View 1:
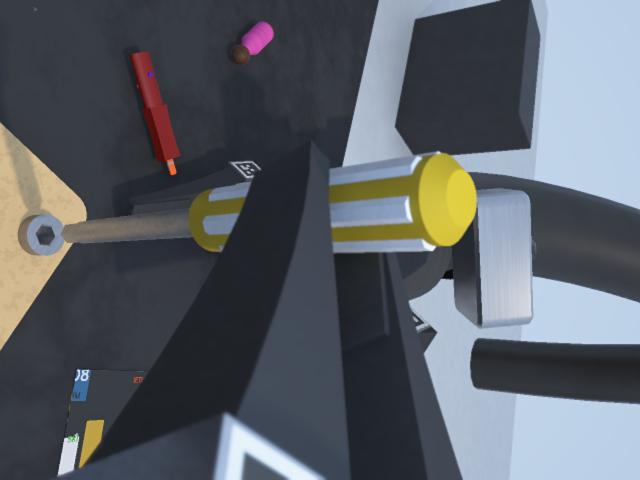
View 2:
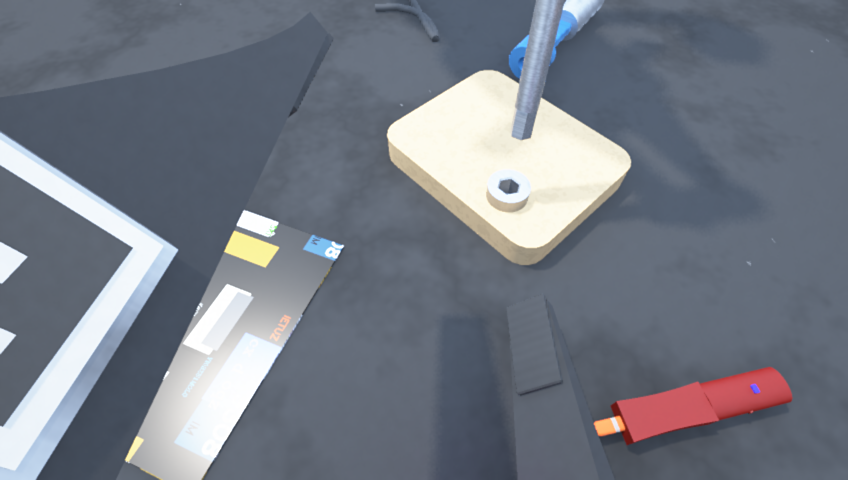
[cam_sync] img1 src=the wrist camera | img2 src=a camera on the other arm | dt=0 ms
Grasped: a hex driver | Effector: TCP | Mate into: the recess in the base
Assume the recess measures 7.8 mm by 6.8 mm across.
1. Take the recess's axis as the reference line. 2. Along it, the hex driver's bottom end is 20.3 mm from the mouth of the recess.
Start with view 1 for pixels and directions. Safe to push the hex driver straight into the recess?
No. Tilt the hex driver's back end 14° away from the camera, pivoting on its leading end. Twist it 13° clockwise, as seen from its back end. Move the hex driver 4.2 mm away from the camera. Then slide it straight in.
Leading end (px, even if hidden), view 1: [70, 233]
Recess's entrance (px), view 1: [46, 235]
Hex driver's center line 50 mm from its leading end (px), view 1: [140, 227]
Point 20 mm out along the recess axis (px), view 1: [80, 234]
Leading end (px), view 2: [520, 135]
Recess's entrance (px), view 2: [509, 185]
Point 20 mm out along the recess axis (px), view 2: [518, 145]
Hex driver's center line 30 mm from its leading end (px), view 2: [541, 41]
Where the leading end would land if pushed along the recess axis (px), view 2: [510, 176]
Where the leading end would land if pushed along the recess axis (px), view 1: [36, 234]
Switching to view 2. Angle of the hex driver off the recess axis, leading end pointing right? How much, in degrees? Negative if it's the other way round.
0
